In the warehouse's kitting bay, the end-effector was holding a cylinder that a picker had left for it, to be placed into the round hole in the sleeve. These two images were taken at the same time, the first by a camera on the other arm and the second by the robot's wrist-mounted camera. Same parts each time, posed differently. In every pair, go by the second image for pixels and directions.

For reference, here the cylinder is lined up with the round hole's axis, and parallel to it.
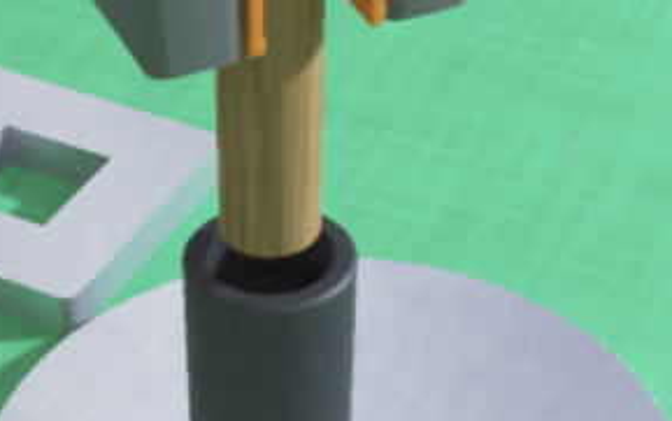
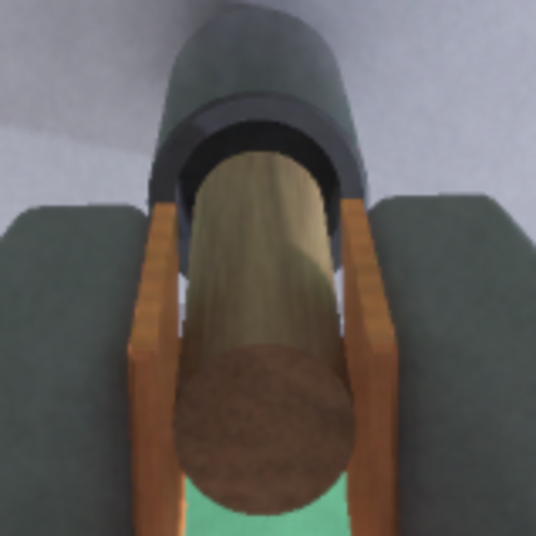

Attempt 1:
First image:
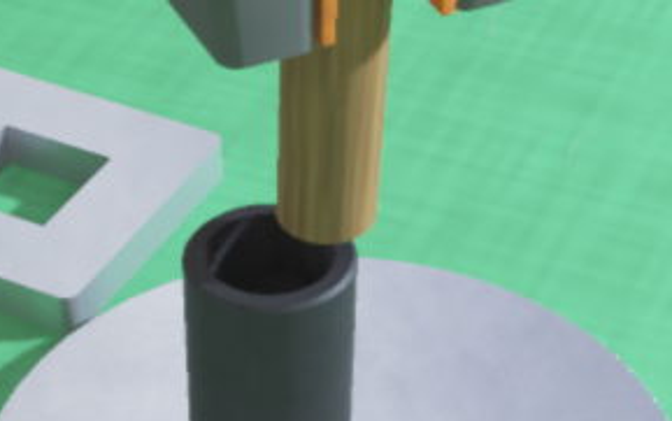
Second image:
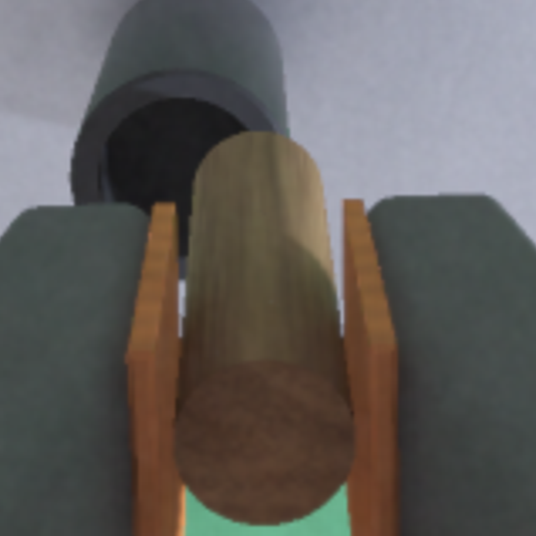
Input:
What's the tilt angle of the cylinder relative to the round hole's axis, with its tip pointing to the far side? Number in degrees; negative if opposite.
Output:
-2
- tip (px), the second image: (258, 192)
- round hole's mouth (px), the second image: (181, 178)
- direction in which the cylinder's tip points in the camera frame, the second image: [-0.03, -0.22, 0.98]

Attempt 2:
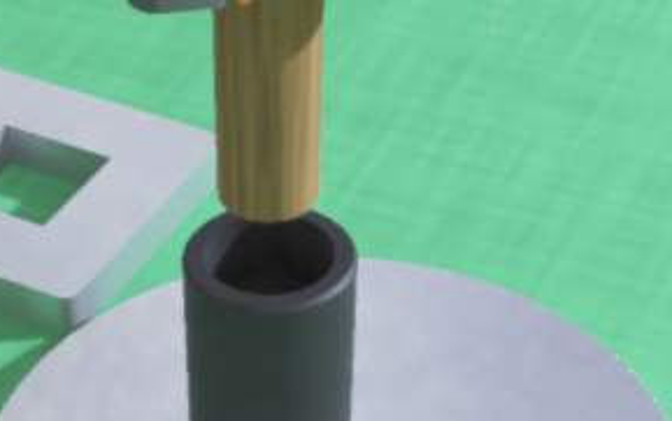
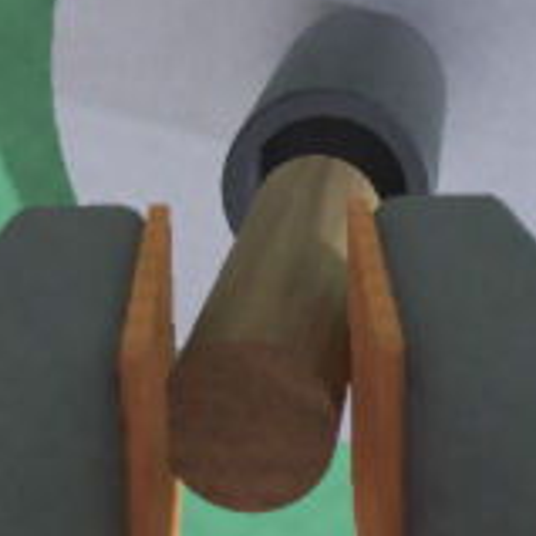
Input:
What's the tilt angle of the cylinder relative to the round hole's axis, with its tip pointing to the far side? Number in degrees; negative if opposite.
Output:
0
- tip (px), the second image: (317, 218)
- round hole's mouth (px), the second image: (326, 194)
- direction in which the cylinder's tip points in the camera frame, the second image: [0.12, -0.14, 0.98]

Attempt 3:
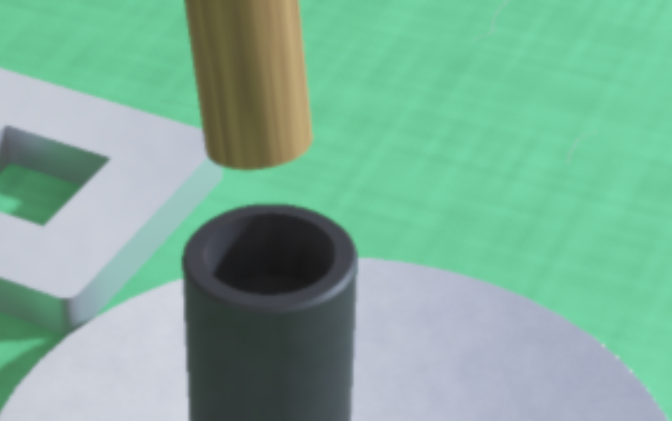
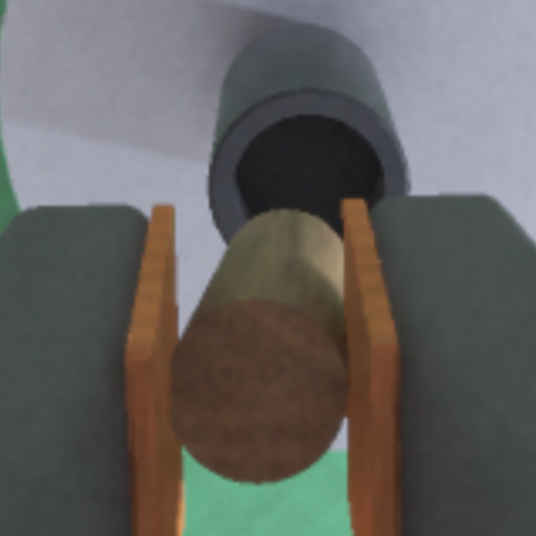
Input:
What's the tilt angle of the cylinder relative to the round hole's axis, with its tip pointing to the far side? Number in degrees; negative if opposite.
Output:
9
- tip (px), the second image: (285, 274)
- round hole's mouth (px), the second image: (309, 189)
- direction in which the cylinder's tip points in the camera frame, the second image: [0.04, 0.03, 1.00]

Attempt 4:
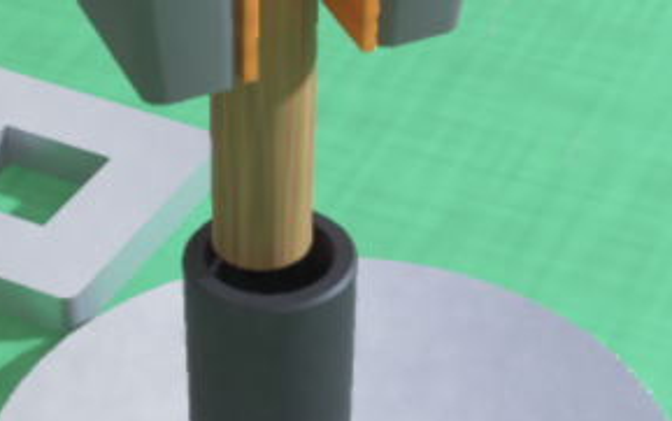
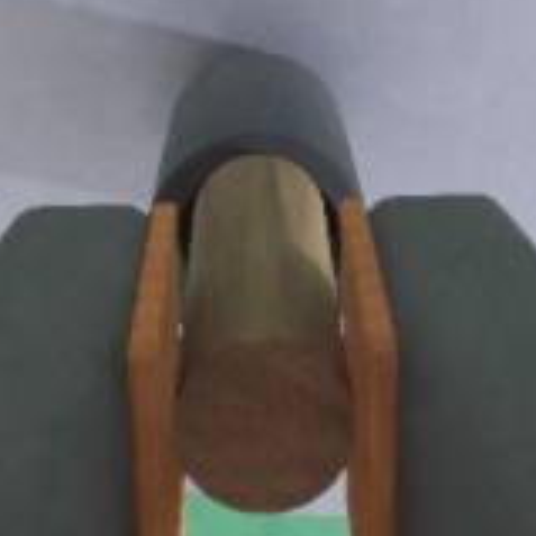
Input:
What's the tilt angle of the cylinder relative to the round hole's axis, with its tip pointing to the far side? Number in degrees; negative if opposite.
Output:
-2
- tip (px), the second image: (259, 217)
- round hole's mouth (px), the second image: (258, 245)
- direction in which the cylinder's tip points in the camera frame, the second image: [-0.03, -0.14, 0.99]

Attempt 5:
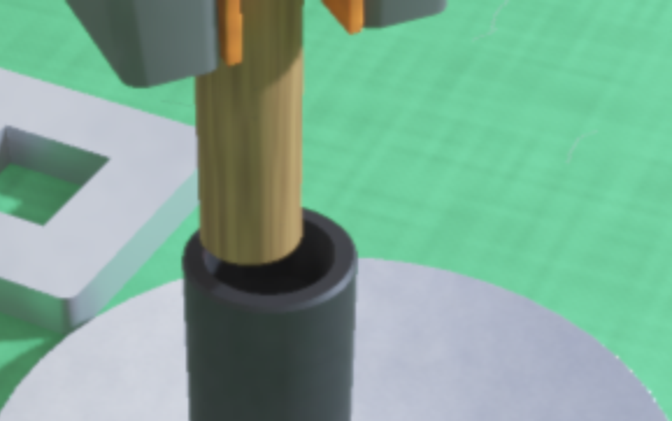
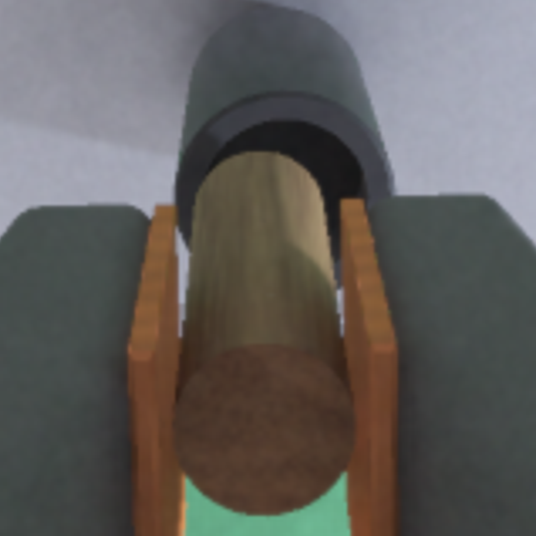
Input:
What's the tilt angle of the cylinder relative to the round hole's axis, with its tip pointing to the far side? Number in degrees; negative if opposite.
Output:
0
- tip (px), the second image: (258, 214)
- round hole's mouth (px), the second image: (285, 200)
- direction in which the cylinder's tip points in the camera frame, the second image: [-0.03, -0.15, 0.99]
